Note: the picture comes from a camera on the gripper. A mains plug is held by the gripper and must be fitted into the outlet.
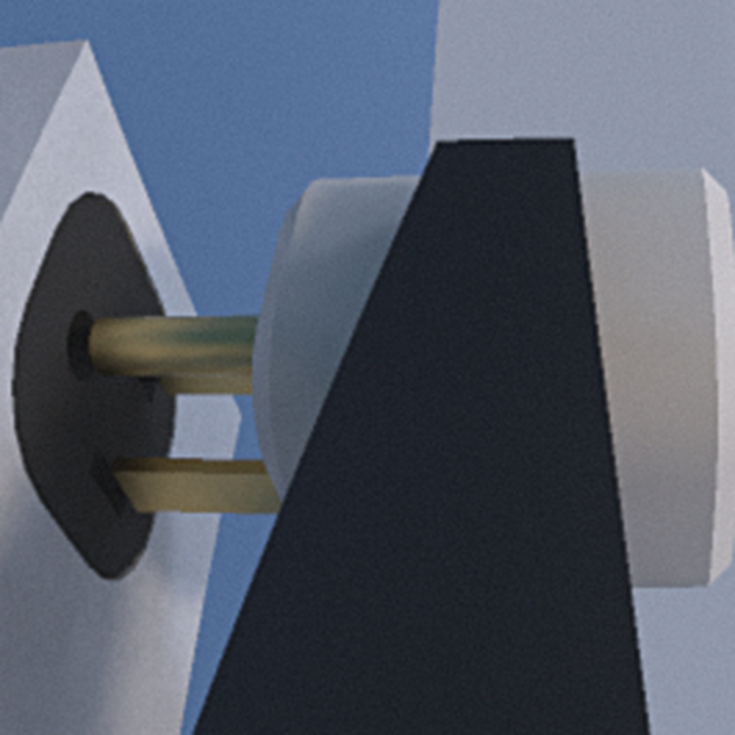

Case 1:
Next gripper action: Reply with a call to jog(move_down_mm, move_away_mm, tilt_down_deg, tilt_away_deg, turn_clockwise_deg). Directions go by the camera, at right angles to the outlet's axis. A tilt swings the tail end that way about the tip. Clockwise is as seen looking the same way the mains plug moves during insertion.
jog(0.0, 0.0, 0, 0, 0)
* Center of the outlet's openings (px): (106, 389)
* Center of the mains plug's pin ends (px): (119, 389)
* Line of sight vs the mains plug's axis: 66 deg
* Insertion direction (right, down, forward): [-1.00, 0.02, 0.03]
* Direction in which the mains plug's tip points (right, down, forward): [-1.00, 0.02, 0.02]
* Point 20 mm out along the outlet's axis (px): (326, 389)
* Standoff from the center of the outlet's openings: 1.3 mm
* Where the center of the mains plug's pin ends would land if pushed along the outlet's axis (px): (106, 389)
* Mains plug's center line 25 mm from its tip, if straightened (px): (401, 388)
